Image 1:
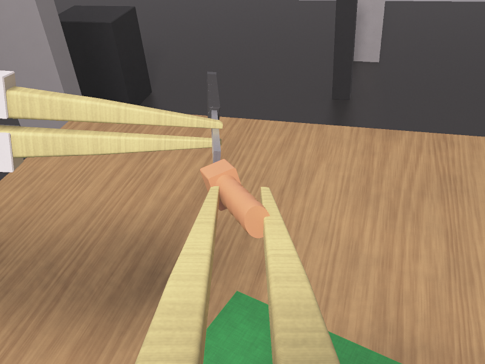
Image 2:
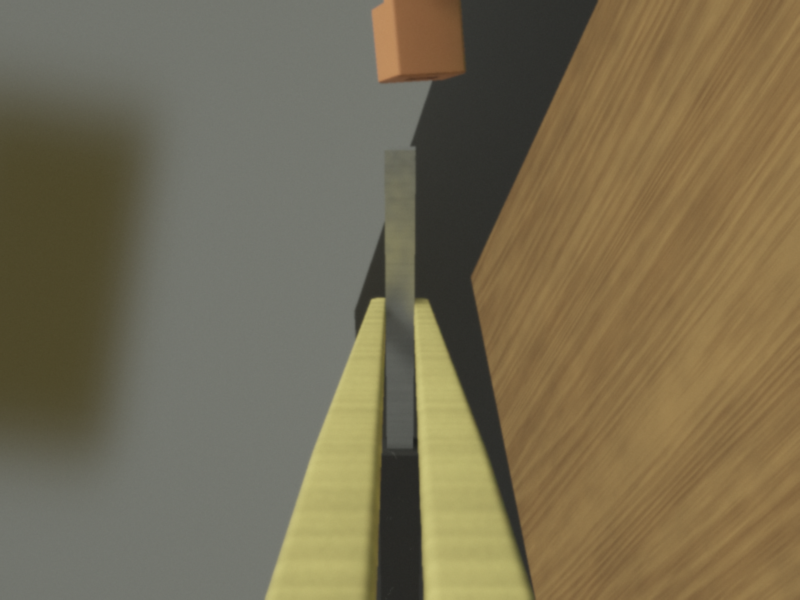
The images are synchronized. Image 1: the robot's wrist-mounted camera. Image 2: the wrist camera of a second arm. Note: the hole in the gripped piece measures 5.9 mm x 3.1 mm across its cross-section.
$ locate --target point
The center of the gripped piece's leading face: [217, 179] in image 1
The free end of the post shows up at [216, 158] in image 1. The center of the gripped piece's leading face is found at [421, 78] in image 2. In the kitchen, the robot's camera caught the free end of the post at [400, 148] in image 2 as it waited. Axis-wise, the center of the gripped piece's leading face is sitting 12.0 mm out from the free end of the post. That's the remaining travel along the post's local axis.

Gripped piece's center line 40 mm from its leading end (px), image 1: [256, 220]
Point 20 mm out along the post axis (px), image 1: [218, 177]
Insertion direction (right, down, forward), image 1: [-0.07, -0.38, 0.92]
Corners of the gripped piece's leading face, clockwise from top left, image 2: [377, 84], [397, 76], [467, 72], [443, 79]
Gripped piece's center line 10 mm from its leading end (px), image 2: [416, 17]
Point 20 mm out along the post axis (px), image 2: [400, 29]
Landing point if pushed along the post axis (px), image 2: [421, 147]
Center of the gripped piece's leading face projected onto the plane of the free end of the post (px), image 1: [217, 167]
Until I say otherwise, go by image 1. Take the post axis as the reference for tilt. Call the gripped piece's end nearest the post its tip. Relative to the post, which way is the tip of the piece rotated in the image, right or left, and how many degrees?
Left, 14 degrees
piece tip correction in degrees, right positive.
14
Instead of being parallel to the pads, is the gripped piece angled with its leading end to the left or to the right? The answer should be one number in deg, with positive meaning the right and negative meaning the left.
-18
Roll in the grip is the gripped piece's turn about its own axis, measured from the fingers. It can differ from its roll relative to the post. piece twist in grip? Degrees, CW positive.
-19°
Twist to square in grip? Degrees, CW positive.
+19°
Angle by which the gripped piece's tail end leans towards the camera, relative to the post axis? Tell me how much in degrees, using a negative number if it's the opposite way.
4
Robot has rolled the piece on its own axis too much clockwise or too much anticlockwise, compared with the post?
anticlockwise
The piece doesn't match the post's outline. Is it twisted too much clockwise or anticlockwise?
anticlockwise
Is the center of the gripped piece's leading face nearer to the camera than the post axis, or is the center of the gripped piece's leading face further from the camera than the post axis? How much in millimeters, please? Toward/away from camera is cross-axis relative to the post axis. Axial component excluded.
Further, 3.7 mm
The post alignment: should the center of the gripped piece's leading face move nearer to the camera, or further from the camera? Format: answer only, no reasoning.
Nearer
